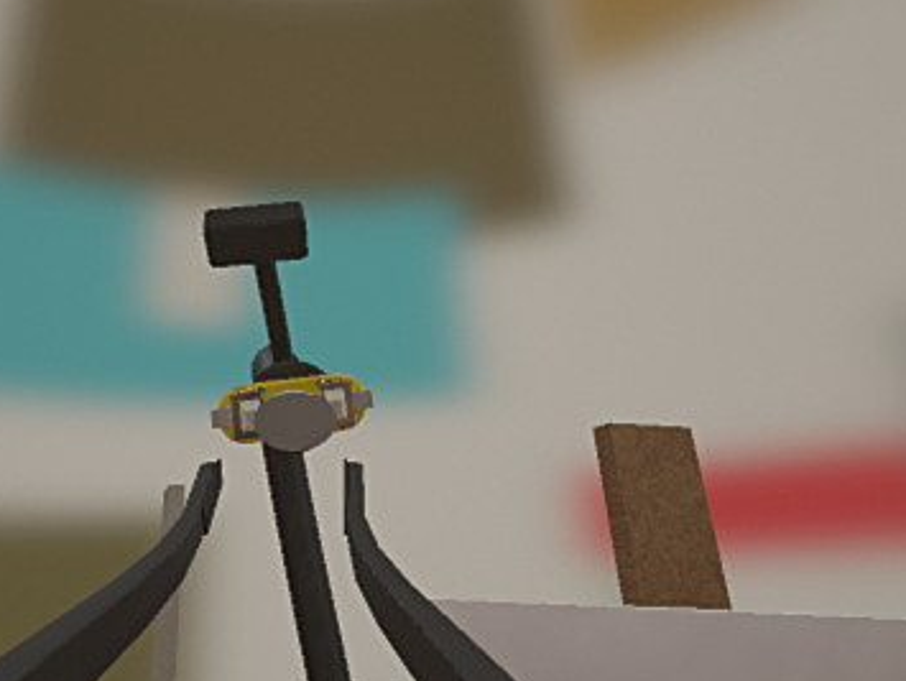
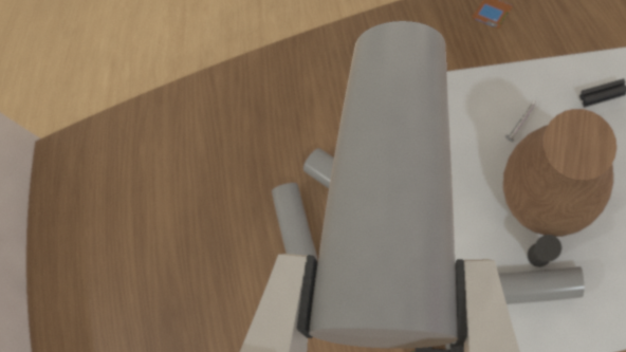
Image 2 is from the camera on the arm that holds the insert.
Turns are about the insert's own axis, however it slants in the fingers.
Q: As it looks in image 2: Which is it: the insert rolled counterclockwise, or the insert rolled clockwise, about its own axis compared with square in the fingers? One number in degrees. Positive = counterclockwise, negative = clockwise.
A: 6
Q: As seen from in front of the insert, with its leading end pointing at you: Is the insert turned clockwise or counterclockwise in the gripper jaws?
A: clockwise
